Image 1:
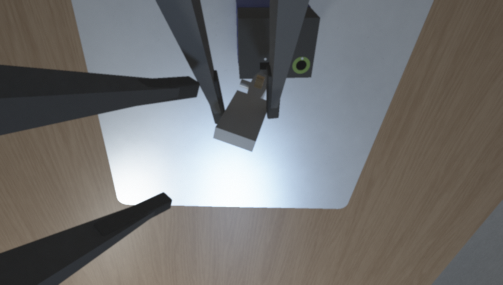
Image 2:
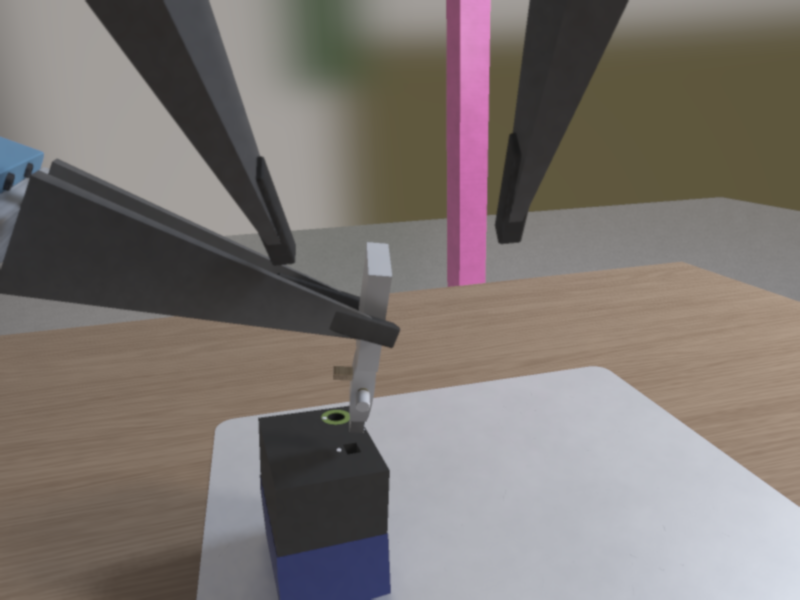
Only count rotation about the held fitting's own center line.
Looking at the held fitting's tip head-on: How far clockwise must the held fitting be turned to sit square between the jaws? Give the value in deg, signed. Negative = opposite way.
18
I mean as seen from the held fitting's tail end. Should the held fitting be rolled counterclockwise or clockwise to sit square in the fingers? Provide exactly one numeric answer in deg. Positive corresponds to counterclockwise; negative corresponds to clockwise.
18
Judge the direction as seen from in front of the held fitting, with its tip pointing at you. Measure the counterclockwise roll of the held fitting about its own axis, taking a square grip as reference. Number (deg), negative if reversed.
18
